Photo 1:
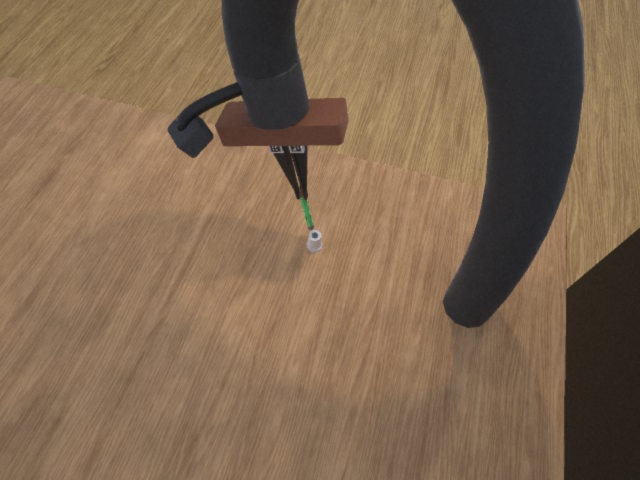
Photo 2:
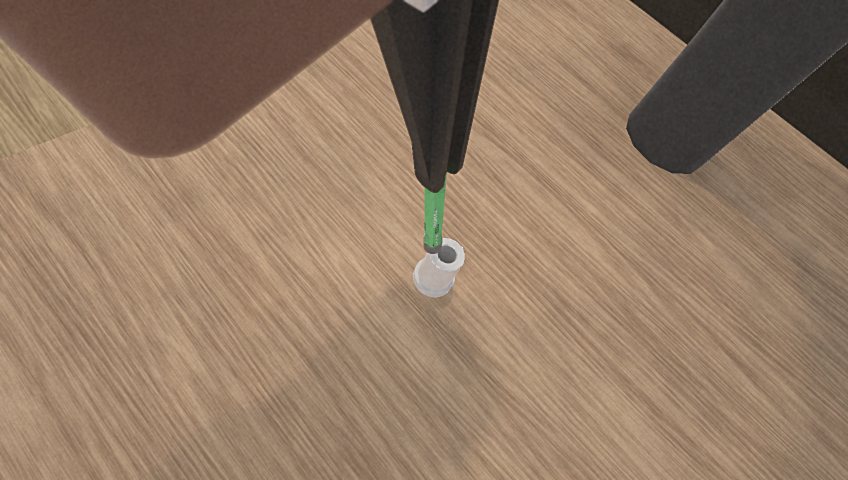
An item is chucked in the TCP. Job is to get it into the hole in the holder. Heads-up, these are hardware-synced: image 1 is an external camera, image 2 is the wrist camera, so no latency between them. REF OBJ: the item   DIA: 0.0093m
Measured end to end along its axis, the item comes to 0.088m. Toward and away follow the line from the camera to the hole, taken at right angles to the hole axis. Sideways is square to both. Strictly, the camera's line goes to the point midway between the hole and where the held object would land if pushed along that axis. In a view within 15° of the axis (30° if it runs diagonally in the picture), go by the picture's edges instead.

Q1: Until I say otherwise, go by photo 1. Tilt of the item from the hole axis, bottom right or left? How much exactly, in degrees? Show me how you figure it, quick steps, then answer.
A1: Bottom at (311, 228)
50 mm back along its center line: (305, 205)
If it were straight, that would be at (311, 209)
The difference has a component of 6.2 px left
At about 0.71 px/mm, that's 6.2 / 0.71 = 8.7 mm
Its back end leans asin(8.7 / 50) = 10° that way, so its bottom points right
Final answer: Right, 10°
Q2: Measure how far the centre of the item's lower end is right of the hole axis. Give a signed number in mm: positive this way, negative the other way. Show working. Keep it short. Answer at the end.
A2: Bottom at (311, 228), hole at (314, 235)
Gap along the axis ≈ 7.5 mm
Pushed straight in, it lands at (311, 230)
Its miss has a component of 3.6 px left
Scale that way ≈ 0.66 px/mm
Offset = 3.6 / 0.66 = 5.5 mm
Final answer: -5.5
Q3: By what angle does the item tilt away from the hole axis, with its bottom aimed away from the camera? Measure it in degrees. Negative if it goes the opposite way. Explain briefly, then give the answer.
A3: Bottom at (311, 228)
50 mm back along its center line: (305, 205)
If it were straight, that would be at (311, 209)
The difference has a component of 4.7 px farther from the camera
At about 0.58 px/mm, that's 4.7 / 0.58 = 8.1 mm
Its back end leans asin(8.1 / 50) = 9° that way, so its bottom points closer to the camera
Final answer: -9
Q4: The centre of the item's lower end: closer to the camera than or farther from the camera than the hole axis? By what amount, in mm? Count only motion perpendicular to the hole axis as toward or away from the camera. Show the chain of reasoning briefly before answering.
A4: Photo 1: bottom at (311, 228), hole at (314, 235)
Photo 2: bottom at (432, 246), hole at (447, 253)
Let g be the gap along the axis, d the offset away from photo 1's camera, and s the offset to the right in photo 1
s ≈ -5.4 mm
In photo 1 it looks 10.8 mm out along the axis: 0.52 g + 0.86 d + 0.01 s = 10.8
In photo 2 it looks -8.2 mm across the axis (right is positive): -1.0 d + 0.02 s = -8.2
Solving: g = 7.5 mm, d = 8.1 mm
Final answer: Farther, 8.1 mm
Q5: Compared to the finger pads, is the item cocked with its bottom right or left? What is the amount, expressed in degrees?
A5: 0°
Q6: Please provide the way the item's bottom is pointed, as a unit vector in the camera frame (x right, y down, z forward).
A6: [0.16, 0.63, 0.76]
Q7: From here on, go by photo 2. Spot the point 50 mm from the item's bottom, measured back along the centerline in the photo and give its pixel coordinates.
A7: (434, 195)
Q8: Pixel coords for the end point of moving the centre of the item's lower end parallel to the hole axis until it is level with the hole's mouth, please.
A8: (429, 253)
